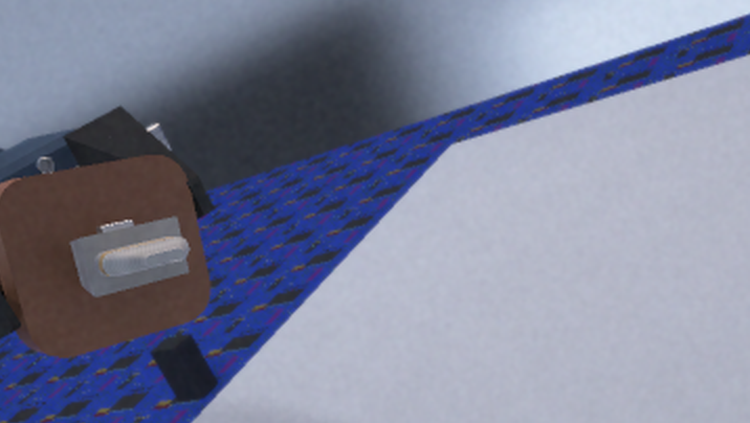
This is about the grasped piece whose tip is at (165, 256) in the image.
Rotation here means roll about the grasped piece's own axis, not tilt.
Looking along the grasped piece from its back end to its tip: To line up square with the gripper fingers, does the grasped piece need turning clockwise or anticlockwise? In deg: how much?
17° clockwise
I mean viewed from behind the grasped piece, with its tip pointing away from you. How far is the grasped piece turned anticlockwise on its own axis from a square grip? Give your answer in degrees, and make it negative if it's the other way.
17
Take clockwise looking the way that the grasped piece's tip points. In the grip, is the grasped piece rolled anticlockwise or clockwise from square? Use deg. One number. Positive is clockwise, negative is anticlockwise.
-17
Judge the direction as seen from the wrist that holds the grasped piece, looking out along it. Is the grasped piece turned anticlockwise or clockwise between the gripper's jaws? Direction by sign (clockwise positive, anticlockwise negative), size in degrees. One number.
-17
